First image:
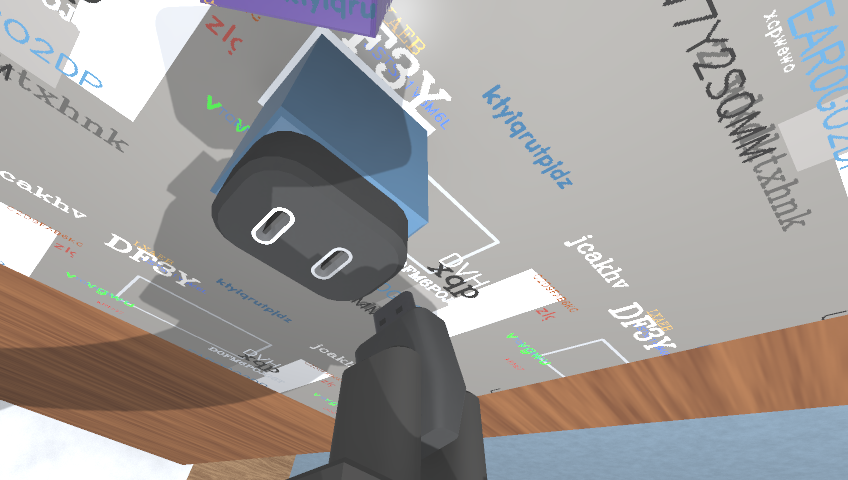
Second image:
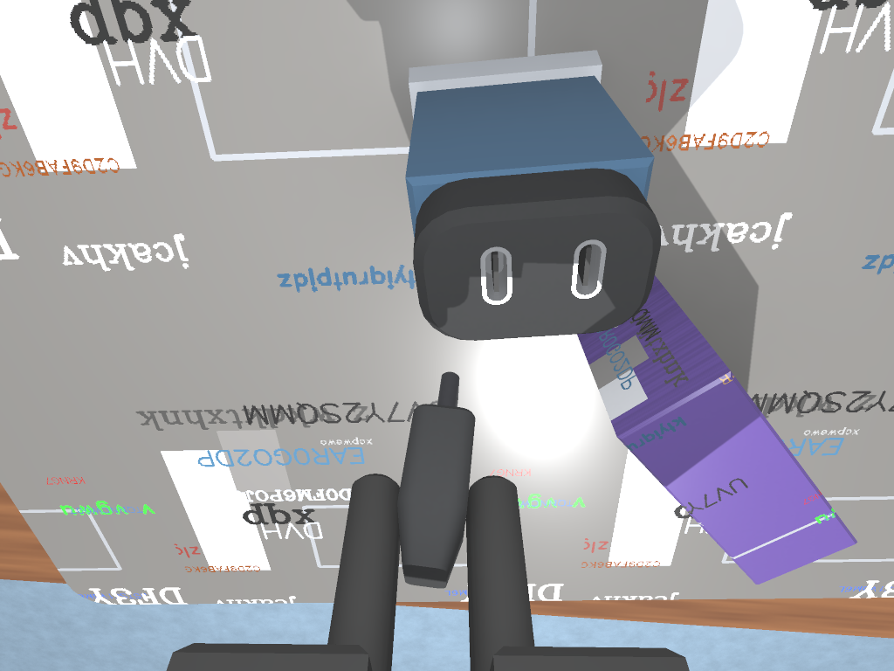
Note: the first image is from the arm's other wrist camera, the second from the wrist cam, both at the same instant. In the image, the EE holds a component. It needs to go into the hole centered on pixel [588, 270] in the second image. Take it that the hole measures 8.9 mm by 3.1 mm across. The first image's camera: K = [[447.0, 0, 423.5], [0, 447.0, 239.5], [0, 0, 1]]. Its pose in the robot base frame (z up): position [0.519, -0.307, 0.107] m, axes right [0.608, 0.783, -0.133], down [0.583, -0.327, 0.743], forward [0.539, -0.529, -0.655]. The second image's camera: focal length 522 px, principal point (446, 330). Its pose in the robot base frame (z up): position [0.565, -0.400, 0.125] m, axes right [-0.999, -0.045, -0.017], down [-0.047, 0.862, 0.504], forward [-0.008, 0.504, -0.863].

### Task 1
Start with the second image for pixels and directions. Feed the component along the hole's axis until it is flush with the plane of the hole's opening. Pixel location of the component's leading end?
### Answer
(449, 332)

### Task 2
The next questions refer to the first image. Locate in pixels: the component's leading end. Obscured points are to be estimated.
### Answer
(392, 304)

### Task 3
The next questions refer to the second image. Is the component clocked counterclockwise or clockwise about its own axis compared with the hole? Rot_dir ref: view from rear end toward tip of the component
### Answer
clockwise

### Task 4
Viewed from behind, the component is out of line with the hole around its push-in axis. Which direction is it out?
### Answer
Clockwise

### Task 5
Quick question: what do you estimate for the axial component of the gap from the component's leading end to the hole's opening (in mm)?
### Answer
12

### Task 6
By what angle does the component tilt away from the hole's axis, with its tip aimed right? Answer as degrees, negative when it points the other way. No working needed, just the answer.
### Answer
9

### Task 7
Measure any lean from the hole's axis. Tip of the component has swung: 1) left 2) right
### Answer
2

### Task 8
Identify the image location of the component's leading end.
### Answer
(450, 387)

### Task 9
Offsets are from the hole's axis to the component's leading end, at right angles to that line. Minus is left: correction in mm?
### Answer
22 mm

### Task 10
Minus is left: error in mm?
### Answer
-22 mm

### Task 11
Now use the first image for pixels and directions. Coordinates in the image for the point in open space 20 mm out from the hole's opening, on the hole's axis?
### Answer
(237, 312)

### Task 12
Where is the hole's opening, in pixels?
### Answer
(272, 226)

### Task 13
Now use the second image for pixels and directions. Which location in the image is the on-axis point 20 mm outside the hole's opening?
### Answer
(623, 369)

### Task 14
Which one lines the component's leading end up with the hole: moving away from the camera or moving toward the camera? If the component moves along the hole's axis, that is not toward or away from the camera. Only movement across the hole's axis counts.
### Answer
toward

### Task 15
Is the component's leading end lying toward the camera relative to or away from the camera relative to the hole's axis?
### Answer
away

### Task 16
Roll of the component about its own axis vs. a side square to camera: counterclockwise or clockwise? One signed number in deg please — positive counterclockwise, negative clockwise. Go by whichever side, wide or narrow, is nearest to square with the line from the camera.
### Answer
3

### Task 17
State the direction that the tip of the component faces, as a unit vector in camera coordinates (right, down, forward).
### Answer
[0.12, -0.78, 0.62]

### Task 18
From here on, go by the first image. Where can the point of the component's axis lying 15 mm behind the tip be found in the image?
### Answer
(408, 379)

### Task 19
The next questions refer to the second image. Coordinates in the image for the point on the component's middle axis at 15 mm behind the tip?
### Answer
(436, 489)

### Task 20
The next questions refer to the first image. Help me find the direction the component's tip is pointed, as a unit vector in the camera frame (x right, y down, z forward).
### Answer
[-0.21, -0.62, 0.75]

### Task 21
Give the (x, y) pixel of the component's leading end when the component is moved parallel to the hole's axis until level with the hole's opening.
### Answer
(395, 257)

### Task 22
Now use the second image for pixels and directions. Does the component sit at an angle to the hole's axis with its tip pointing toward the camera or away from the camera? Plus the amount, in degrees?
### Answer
9 degrees toward

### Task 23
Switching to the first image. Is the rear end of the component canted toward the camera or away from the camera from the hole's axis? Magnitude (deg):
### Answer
5 degrees toward
